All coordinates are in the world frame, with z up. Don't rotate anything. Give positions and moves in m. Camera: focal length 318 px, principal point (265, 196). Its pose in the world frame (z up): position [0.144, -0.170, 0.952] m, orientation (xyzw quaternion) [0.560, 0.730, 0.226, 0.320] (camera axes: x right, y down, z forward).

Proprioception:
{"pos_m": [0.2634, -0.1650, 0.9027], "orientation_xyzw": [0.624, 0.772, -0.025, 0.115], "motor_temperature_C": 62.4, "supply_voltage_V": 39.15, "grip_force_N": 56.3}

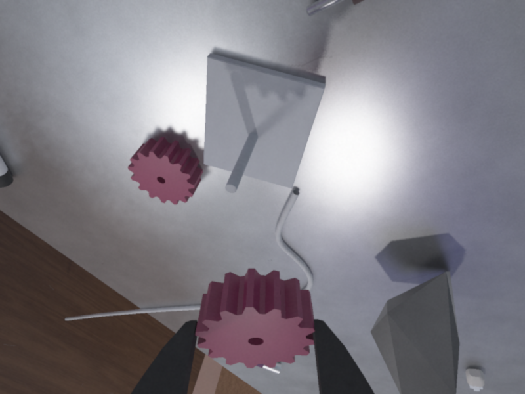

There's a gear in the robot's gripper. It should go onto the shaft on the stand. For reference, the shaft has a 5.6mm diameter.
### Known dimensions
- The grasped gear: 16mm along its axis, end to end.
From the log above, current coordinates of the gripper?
[0.2634, -0.1650, 0.9027]

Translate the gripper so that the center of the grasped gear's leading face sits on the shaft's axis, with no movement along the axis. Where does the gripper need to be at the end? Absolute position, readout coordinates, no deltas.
[0.2470, -0.1909, 0.9027]

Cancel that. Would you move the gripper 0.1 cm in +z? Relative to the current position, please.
[0.0000, 0.0000, 0.0010]
